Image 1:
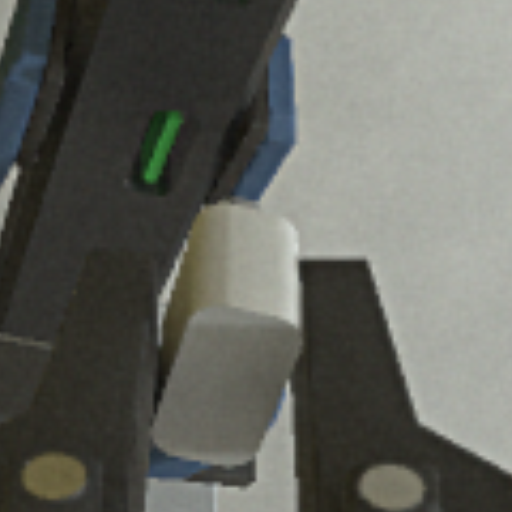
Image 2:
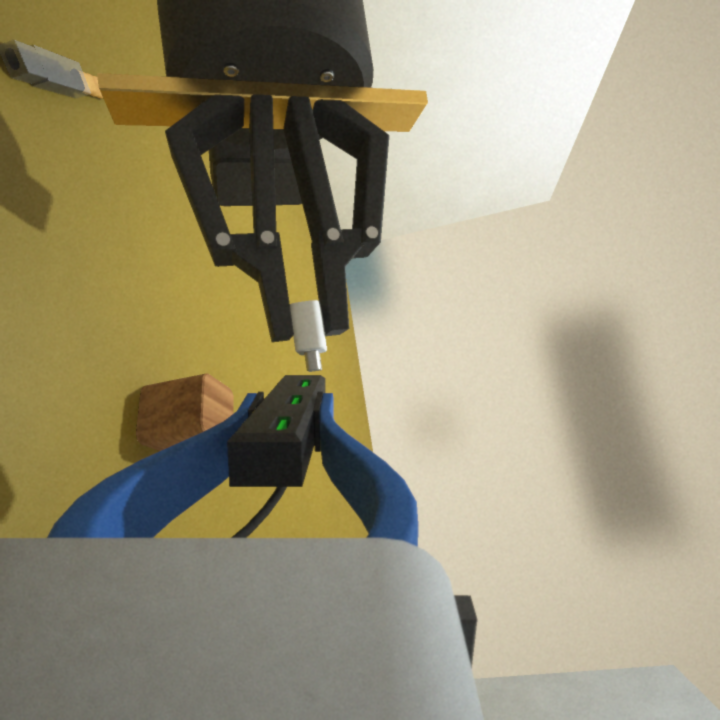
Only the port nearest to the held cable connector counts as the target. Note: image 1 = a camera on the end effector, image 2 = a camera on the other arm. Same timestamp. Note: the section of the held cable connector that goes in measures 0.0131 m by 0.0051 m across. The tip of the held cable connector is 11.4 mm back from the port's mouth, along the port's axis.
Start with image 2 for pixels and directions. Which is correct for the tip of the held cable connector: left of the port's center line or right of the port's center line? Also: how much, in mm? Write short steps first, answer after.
Tip at [314, 370], port at [294, 399]
Gap along the axis ≈ 11.4 mm
Pushed straight in, it lands at [315, 400]
Its miss has a component of 20.2 px right
Scale that way ≈ 2.64 px/mm
Offset = 20.2 / 2.64 = 7.7 mm
Final answer: Right, 7.7 mm
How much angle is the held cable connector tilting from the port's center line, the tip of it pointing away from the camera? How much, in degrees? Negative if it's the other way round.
-13
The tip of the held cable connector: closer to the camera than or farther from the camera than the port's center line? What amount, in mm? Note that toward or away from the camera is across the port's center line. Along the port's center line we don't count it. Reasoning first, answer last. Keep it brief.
Image 2: tip at [314, 370], port at [294, 399]
Image 1: tip at [228, 246], port at [162, 154]
Let g be the gap along the axis, d the offset away from image 2's camera, and s the offset to the right in image 2
s ≈ 7.6 mm
In image 2 it looks 10.5 mm out along the axis: 0.97 g + 0.25 d - 0.01 s = 10.5
In image 1 it looks 10.3 mm out along the axis: 0.69 g - 0.72 d + 0.12 s = 10.3
Solving: g = 11.4 mm, d = -2.1 mm
Final answer: Closer, 2.1 mm
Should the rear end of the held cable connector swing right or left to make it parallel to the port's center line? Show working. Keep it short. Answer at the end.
Tip at [314, 370]
20 mm back along its center line: [307, 318]
If it were straight, that would be at [313, 317]
The difference has a component of 6.3 px left
At about 2.69 px/mm, that's 6.3 / 2.69 = 2.3 mm
Its rear end leans asin(2.3 / 20) = 7° that way, so its tip points right
Final answer: Right
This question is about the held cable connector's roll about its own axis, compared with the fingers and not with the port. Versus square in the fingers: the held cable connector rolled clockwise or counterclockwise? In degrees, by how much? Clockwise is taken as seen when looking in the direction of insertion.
Clockwise, 14°
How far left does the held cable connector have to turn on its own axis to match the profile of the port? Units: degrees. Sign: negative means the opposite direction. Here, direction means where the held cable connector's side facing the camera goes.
3
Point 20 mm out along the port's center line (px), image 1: [164, 286]
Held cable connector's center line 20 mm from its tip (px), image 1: [225, 359]
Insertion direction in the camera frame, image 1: [-0.08, -0.57, 0.82]
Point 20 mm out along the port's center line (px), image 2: [293, 347]
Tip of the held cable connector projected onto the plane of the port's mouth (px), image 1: [223, 175]
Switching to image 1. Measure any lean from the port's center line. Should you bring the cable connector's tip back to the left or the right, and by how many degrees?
The left, 4°
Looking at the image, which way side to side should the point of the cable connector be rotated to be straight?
Left
